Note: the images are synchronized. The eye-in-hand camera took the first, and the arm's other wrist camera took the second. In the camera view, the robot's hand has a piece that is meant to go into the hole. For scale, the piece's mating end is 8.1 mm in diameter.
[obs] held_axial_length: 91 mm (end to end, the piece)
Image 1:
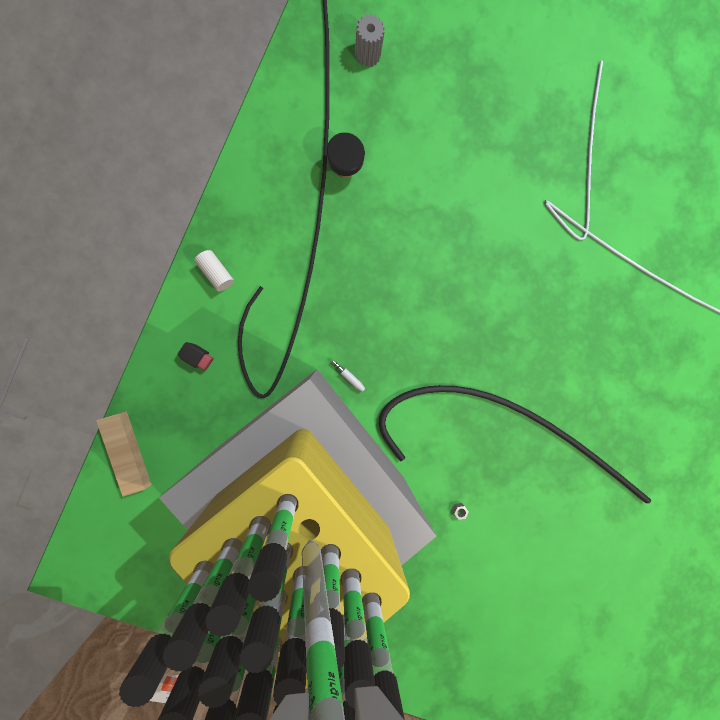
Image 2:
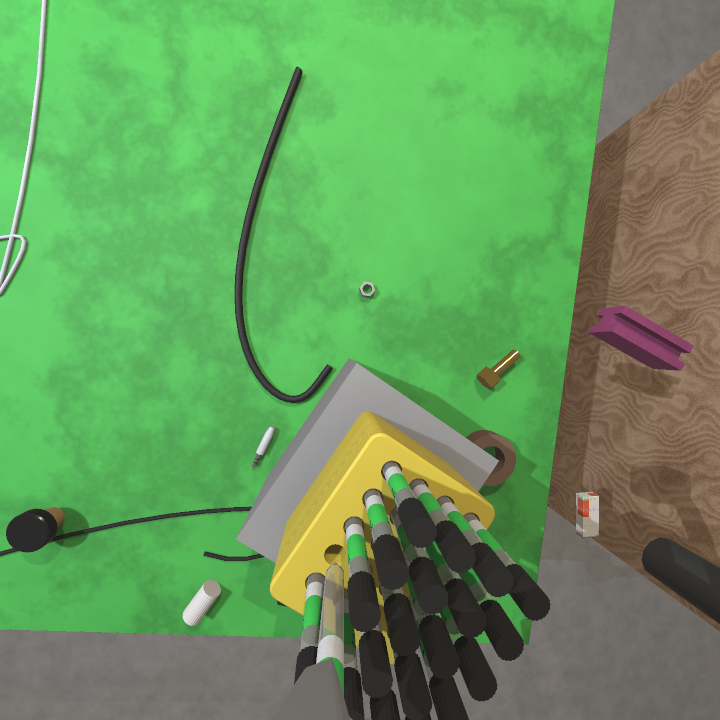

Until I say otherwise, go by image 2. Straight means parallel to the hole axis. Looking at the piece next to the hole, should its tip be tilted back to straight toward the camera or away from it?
Its tip should be tilted back toward the camera.
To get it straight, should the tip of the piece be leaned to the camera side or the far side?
Lean it 7° to the camera side.
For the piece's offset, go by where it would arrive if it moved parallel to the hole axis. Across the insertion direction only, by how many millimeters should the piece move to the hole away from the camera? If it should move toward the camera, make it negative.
+1.2 mm
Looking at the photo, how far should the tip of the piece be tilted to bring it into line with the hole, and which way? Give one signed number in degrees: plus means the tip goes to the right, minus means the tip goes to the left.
-2°
